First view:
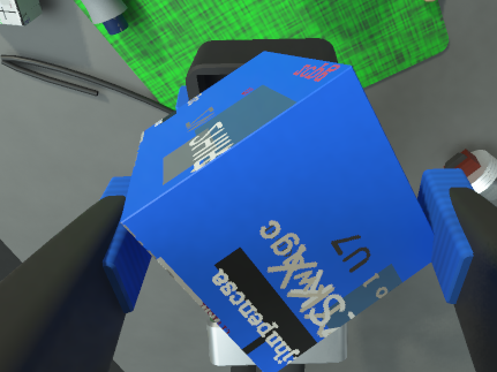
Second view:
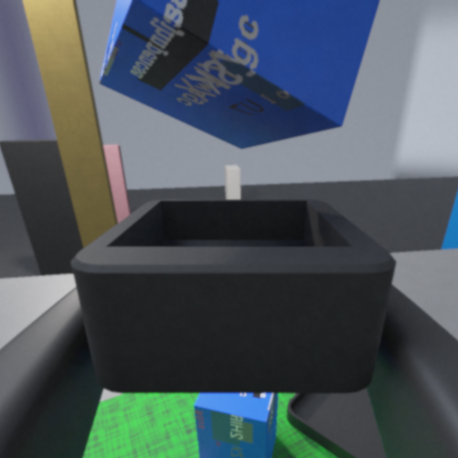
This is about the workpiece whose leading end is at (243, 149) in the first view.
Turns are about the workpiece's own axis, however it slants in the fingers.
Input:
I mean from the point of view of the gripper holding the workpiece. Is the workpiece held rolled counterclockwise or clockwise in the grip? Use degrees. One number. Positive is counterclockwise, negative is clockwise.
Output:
+30
